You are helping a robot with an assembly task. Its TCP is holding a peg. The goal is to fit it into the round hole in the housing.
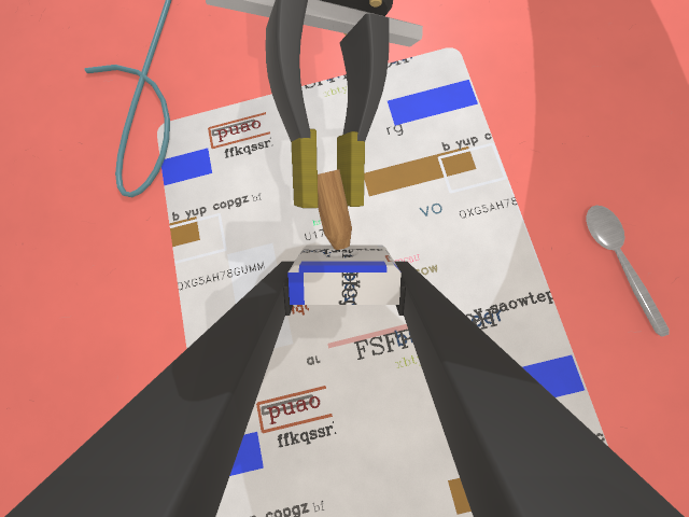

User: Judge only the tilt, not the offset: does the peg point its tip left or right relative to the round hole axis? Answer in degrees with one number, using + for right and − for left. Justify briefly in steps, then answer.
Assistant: Tip at [341, 247]
30 mm back along its center line: [328, 190]
If it were straight, that would be at [341, 188]
The difference has a component of 13.1 px left
At about 2.01 px/mm, that's 13.1 / 2.01 = 6.5 mm
Its tail end leans asin(6.5 / 30) = 13° that way, so its tip points right
Answer: 13
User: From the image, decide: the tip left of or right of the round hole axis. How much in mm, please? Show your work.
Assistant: Tip at [341, 247], round hole at [339, 253]
Gap along the axis ≈ 1.1 mm
Pushed straight in, it lands at [341, 249]
Its miss has a component of 2.3 px right
Scale that way ≈ 1.95 px/mm
Offset = 2.3 / 1.95 = 1.2 mm
Answer: Right, 1.2 mm
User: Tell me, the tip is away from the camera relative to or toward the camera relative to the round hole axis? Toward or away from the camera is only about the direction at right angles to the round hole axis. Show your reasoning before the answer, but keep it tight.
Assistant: Tip at [341, 247], round hole at [339, 253]
Gap along the axis ≈ 1.1 mm
Pushed straight in, it lands at [341, 249]
Its miss has a component of 4.0 px away from the camera
Scale that way ≈ 0.46 px/mm
Offset = 4.0 / 0.46 = 8.7 mm
Answer: Away
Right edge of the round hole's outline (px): [355, 253]
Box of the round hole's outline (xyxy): [323, 249, 355, 257]
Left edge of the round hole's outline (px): [323, 253]
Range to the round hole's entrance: 14.5 cm
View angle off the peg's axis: 76°
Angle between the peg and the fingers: 13°
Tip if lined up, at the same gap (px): [339, 250]
